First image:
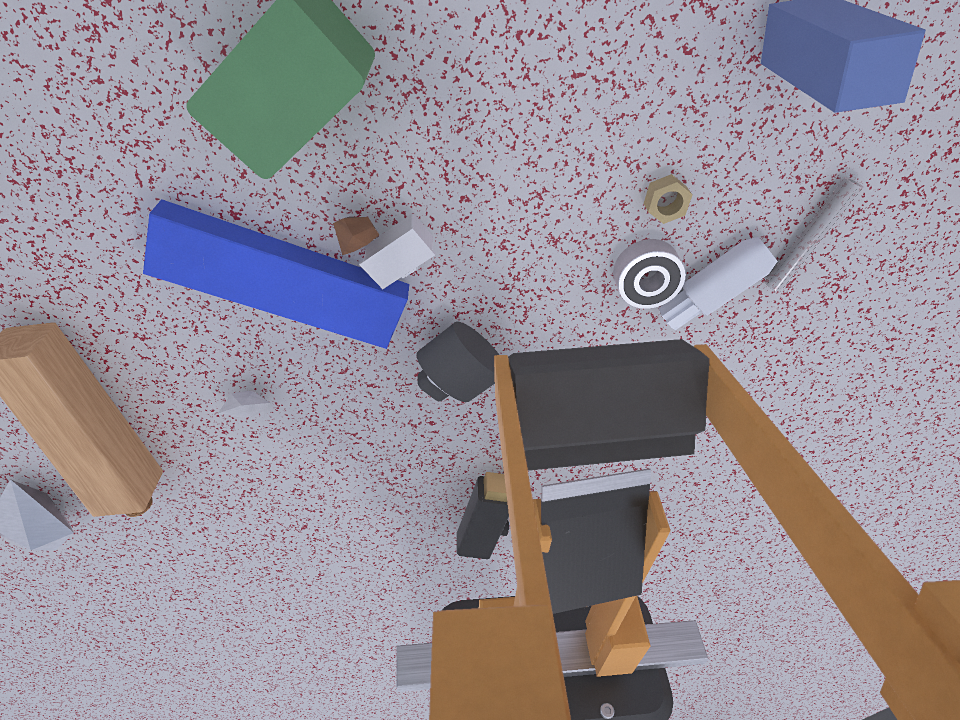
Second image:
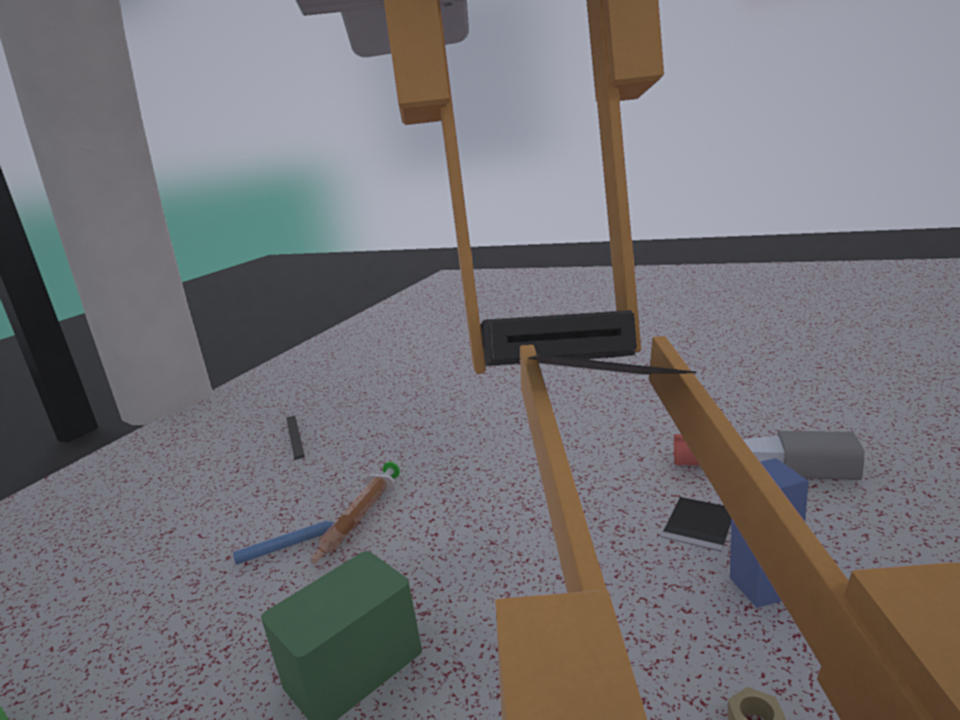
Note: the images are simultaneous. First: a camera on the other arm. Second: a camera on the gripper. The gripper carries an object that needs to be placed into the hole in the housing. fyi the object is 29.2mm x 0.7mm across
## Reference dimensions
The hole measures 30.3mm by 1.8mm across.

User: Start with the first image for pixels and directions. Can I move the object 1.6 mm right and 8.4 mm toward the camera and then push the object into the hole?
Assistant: Not yet. Tilt the object's back end 2 degrees right, pivoting on its leading end. Turn it 10 degrees counterclockwise, as seen from its back end. Then make that move, and guide it straight in.
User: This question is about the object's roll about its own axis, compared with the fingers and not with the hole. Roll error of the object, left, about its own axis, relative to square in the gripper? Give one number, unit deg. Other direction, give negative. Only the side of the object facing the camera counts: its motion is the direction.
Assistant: -10
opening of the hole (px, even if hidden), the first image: (604, 453)
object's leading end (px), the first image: (597, 477)
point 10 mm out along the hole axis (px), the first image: (604, 492)
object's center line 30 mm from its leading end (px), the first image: (592, 580)
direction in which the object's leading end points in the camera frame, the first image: [-0.02, -0.95, -0.30]
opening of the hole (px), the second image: (564, 335)
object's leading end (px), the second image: (579, 366)
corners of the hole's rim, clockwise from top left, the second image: (507, 336), (621, 328), (621, 335), (507, 343)
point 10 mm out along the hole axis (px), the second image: (572, 332)
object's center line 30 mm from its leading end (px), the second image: (608, 364)
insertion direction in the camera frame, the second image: [-0.06, 0.03, 1.00]
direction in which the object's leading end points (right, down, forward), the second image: [-0.02, 0.03, 1.00]
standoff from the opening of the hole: 10.8 mm
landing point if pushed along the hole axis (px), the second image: (570, 367)
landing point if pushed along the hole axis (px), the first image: (597, 437)
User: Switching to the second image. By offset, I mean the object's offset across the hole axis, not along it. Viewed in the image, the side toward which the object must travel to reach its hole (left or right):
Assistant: Left
